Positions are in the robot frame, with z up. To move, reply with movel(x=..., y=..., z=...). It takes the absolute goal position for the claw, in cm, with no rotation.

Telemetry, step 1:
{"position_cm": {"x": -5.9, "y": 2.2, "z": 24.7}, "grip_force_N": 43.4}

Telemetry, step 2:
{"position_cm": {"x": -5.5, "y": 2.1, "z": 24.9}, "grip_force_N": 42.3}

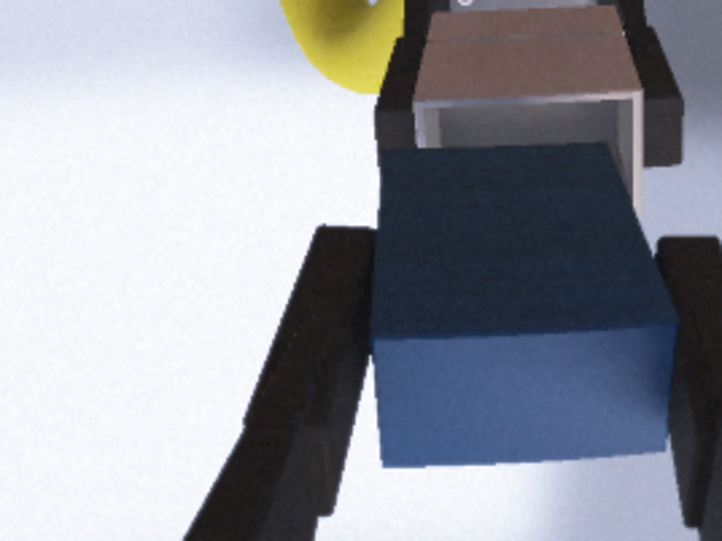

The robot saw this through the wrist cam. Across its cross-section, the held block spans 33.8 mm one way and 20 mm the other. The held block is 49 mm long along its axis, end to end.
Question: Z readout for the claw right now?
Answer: 24.9 cm

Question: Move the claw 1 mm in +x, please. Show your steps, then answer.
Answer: Now at {"x": -5.5, "y": 2.1, "z": 24.9}
Move by {"x": 0.1, "y": 0.0, "z": 0.0}
x: -5.5 + 0.1 = -5.4
y: 2.1 + 0.0 = 2.1
z: 24.9 + 0.0 = 24.9
=> movel(x=-5.4, y=2.1, z=24.9)

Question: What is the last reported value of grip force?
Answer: 42.3 N
